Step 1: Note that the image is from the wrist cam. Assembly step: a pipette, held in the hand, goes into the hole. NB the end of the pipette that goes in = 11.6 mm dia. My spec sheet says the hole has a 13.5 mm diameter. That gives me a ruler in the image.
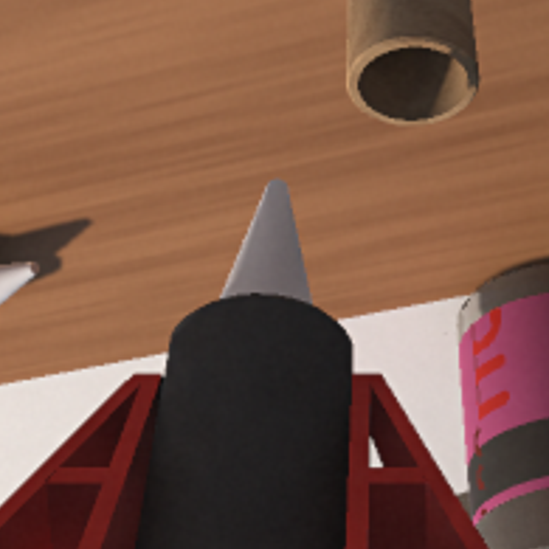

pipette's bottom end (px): x=277, y=185

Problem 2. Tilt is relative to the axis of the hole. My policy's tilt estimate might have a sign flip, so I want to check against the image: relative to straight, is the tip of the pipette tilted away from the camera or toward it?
The tip is tilted away from the camera.
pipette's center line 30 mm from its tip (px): x=252, y=450
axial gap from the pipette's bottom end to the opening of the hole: 11.2 mm

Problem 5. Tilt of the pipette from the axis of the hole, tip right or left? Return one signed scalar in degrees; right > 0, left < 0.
1
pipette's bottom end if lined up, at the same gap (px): x=416, y=161

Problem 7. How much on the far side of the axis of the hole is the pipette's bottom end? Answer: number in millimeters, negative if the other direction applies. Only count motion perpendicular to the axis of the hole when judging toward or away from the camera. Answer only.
4.7
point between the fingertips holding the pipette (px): x=258, y=397
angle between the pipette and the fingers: 22 degrees
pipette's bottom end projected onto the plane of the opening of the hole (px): x=282, y=108
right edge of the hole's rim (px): x=468, y=85
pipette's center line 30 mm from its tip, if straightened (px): x=257, y=457
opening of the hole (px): x=413, y=84

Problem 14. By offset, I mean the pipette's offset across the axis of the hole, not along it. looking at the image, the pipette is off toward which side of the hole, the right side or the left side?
the left side

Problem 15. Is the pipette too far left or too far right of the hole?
left
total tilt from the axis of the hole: 3 degrees
